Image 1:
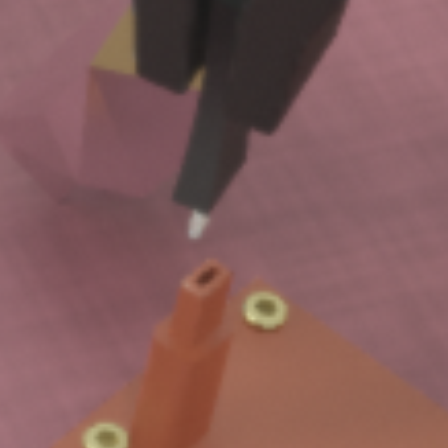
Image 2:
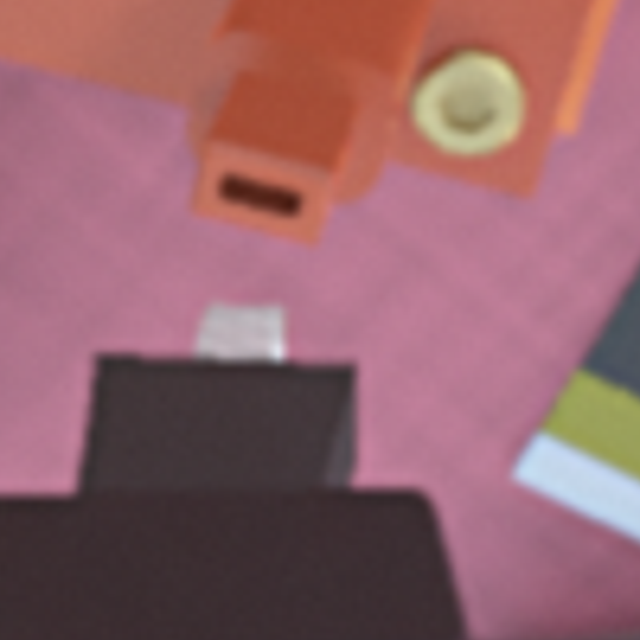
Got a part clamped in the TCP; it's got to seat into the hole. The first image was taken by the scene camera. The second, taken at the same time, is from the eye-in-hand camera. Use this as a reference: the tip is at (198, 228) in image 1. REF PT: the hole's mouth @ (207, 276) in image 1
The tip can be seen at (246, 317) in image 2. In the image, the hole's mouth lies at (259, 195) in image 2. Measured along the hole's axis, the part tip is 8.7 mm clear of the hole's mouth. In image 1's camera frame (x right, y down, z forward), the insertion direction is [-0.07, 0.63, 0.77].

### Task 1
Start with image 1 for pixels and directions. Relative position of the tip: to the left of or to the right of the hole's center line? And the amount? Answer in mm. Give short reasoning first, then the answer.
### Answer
Tip at (198, 228), hole at (207, 276)
Gap along the axis ≈ 8.7 mm
Pushed straight in, it lands at (188, 271)
Its miss has a component of 20.2 px to the left
Scale that way ≈ 7.5 px/mm
Offset = 20.2 / 7.5 = 2.7 mm
So: 2.7 mm left

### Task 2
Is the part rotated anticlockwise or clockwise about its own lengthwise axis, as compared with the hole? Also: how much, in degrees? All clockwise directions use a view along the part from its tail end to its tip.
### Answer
13° anticlockwise

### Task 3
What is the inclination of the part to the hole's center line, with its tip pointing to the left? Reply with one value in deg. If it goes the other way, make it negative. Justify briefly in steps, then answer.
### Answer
Tip at (198, 228)
20 mm back along its center line: (219, 130)
If it were straight, that would be at (223, 123)
The difference has a component of 2.6 px to the left
At about 7.82 px/mm, that's 2.6 / 7.82 = 0.3 mm
Its tail end leans asin(0.3 / 20) = 1° that way, so its tip points to the right
So: -1

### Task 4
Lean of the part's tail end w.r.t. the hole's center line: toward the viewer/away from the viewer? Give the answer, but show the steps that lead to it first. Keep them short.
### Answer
Tip at (198, 228)
20 mm back along its center line: (219, 130)
If it were straight, that would be at (223, 123)
The difference has a component of 6.9 px toward the viewer
At about 5.53 px/mm, that's 6.9 / 5.53 = 1.2 mm
Its tail end leans asin(1.2 / 20) = 3° that way, so its tip points away from the viewer
So: toward
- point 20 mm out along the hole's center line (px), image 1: (233, 174)
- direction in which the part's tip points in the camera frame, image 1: [-0.04, 0.59, 0.81]
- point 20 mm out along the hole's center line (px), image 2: (188, 370)
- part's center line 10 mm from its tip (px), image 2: (225, 412)
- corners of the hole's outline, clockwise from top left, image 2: (221, 170), (305, 192), (297, 221), (214, 198)
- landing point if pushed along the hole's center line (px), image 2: (273, 245)

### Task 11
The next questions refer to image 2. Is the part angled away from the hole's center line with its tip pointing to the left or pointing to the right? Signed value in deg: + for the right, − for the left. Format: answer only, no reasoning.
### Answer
-3
